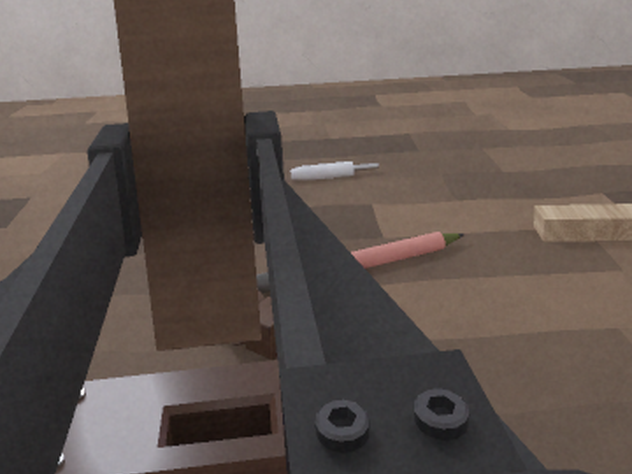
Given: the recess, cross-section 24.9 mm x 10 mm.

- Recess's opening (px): (218, 419)
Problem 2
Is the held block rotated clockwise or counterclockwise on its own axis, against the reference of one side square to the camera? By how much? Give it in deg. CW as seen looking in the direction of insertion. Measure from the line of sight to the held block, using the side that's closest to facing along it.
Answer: 5° clockwise
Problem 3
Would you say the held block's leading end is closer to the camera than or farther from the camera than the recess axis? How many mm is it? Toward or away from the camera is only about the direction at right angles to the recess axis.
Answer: 2.1 mm farther
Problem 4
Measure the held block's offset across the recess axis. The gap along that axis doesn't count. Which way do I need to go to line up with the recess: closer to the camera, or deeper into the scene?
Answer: Closer to the camera.
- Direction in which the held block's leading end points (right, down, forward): [0.06, 0.97, 0.22]
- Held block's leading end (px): (210, 336)
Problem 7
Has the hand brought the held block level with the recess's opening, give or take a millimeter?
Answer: No
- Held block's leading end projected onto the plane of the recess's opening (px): (218, 412)
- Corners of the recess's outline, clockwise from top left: (168, 409), (268, 398), (271, 429), (164, 441)
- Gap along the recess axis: 21.3 mm
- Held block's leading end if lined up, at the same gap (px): (210, 341)
